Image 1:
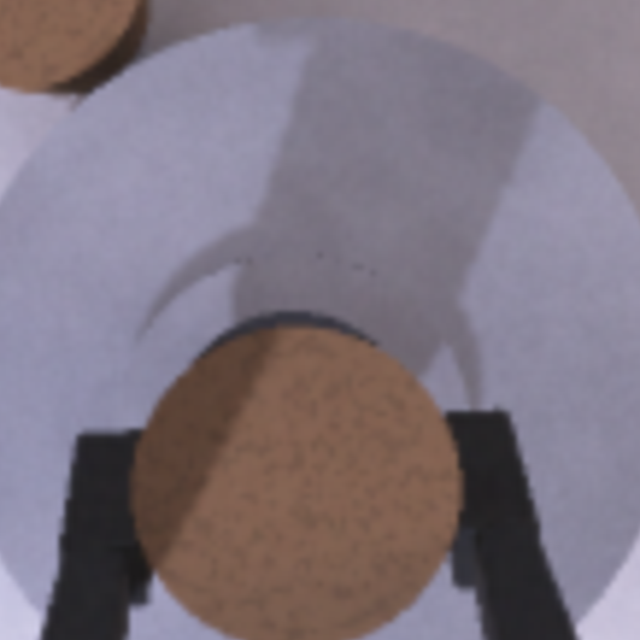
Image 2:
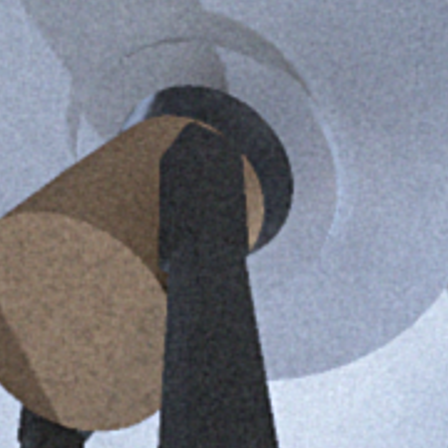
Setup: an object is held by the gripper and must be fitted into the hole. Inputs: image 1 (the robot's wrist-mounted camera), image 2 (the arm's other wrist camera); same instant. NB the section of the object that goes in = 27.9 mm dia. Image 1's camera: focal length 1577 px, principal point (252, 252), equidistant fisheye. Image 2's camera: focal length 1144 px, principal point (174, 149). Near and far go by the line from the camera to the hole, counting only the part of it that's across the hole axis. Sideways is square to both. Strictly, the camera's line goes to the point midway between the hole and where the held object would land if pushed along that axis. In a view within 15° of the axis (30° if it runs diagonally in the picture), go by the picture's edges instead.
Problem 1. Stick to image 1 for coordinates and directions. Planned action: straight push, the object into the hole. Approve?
Yes. It's lined up and straight, so slide it straight in.
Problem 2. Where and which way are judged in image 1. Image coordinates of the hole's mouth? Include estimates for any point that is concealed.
(292, 433)
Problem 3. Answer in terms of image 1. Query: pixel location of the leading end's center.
(293, 440)
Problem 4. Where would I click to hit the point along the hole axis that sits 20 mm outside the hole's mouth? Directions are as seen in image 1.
(293, 456)
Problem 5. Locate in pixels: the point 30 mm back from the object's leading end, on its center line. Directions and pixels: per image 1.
(295, 481)
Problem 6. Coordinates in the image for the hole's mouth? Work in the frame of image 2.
(201, 175)
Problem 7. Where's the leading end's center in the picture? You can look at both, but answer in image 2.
(181, 196)
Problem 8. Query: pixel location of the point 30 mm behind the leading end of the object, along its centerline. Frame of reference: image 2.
(89, 299)
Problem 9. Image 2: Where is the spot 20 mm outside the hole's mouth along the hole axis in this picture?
(148, 234)
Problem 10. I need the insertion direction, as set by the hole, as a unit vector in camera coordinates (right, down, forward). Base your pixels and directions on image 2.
[0.38, -0.38, 0.84]
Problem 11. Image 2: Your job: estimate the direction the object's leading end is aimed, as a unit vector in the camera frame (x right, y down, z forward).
[0.38, -0.38, 0.84]
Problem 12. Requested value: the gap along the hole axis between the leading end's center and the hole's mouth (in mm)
7.9 mm
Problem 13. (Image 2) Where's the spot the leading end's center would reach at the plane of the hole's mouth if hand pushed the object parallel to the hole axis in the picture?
(200, 174)
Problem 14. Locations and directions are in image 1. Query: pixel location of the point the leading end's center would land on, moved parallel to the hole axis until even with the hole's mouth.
(293, 431)
